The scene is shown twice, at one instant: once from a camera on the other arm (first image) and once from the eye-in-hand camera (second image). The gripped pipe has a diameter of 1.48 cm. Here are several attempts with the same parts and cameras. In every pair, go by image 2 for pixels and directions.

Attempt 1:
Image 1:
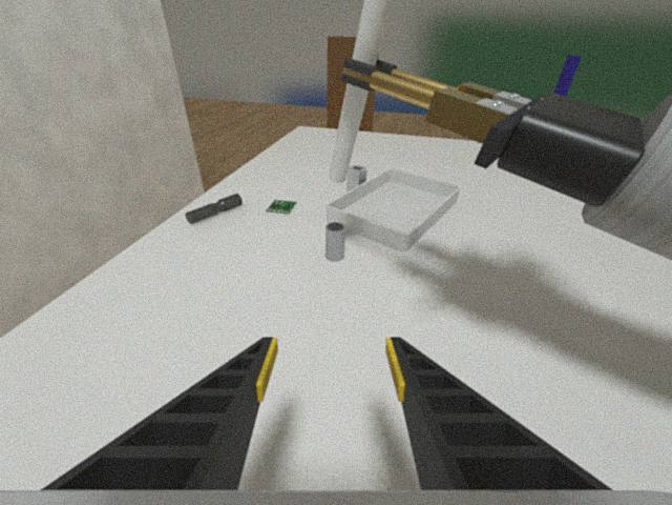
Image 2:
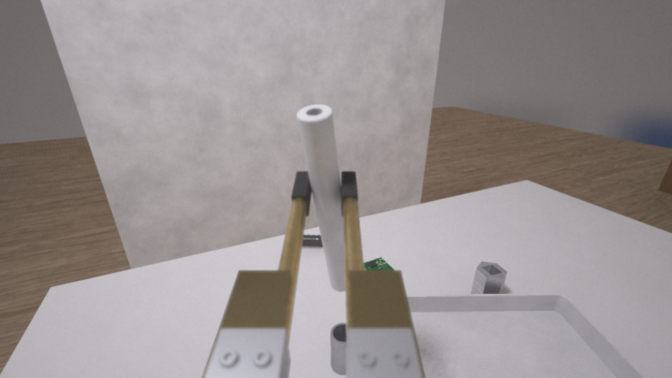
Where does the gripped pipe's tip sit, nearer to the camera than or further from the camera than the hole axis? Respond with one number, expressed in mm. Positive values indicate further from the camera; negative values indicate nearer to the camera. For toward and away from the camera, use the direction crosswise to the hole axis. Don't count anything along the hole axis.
-1.5
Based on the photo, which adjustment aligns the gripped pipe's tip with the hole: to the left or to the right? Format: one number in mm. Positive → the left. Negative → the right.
-1.8
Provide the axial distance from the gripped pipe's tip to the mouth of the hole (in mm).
48.9 mm

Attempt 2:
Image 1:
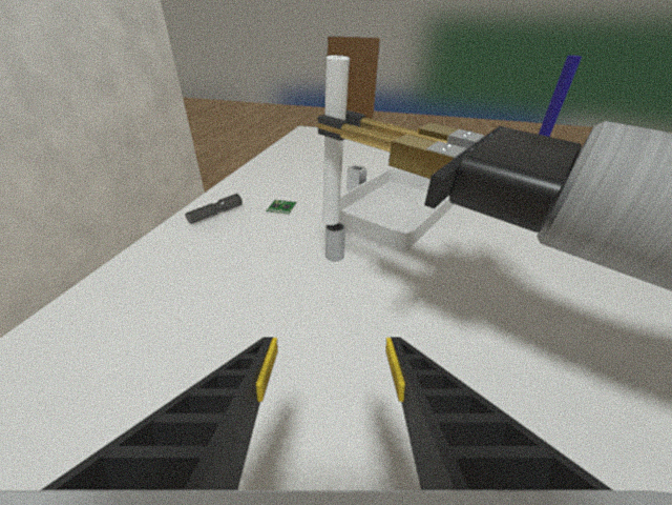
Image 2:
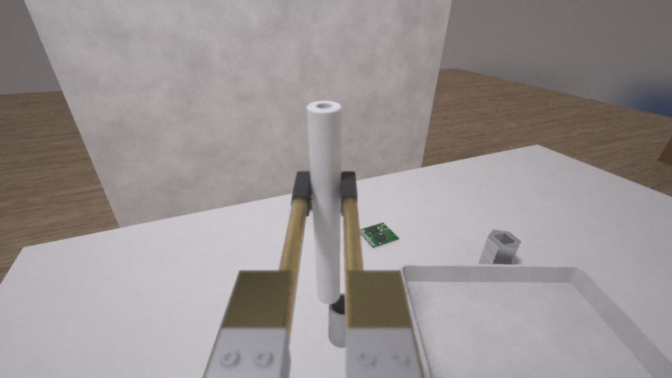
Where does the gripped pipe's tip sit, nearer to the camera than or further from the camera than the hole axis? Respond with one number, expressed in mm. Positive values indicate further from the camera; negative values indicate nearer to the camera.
-1.9
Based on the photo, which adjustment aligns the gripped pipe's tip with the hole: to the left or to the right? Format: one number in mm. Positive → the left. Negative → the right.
-9.8
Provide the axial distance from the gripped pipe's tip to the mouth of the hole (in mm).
11.7 mm

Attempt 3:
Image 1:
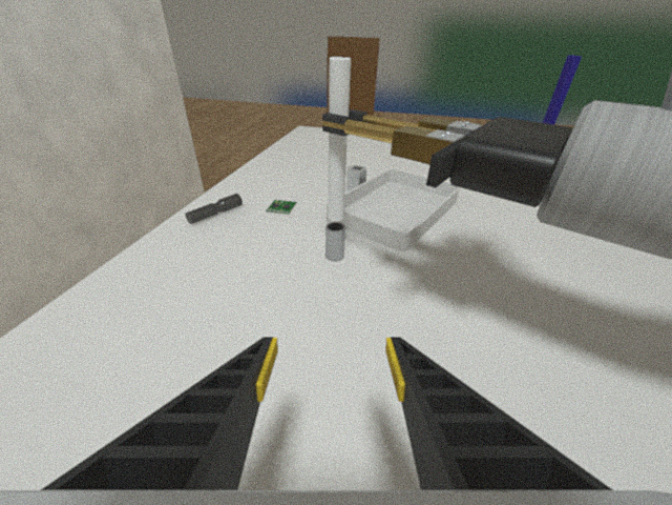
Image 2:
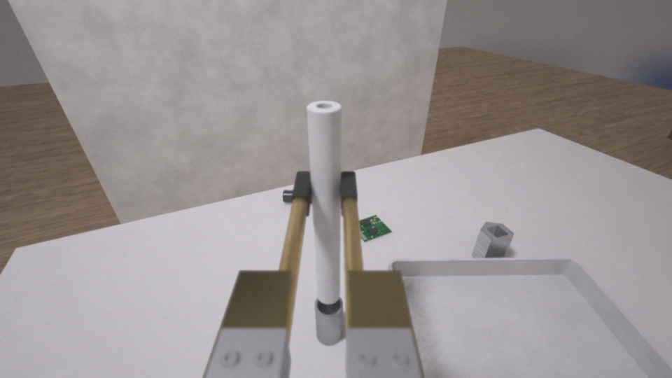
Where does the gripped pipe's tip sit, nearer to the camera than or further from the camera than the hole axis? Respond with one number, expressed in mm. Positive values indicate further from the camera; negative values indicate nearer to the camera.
0.0
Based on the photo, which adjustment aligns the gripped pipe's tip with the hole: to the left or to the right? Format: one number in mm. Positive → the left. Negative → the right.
0.0
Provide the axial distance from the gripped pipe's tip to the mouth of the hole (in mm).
10.2 mm

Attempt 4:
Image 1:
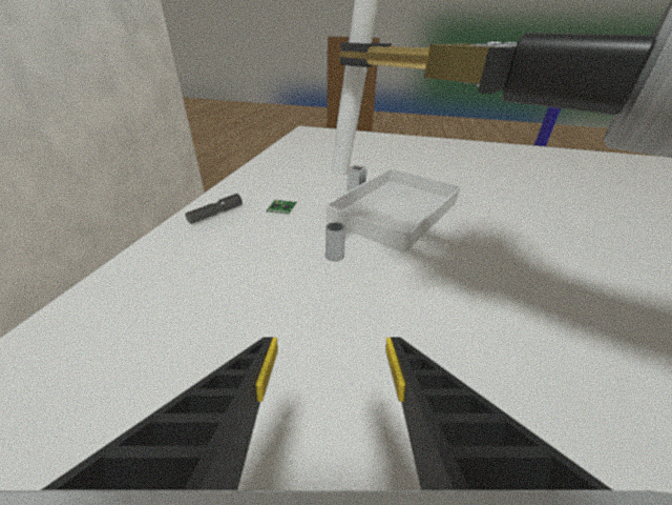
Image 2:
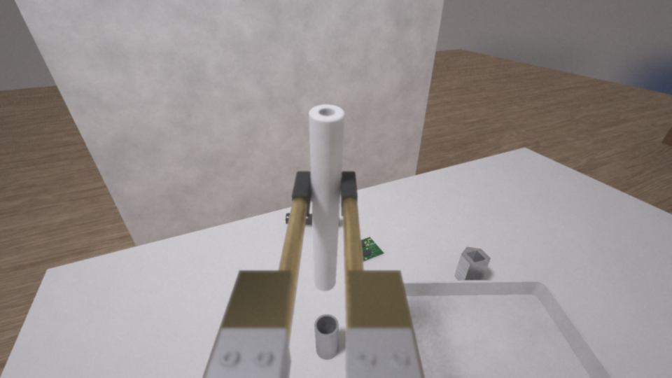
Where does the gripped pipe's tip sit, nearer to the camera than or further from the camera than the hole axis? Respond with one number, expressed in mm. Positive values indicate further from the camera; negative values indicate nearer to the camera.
-2.7
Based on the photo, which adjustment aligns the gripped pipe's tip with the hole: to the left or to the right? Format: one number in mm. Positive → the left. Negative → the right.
-0.1
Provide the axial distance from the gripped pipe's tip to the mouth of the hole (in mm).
54.1 mm
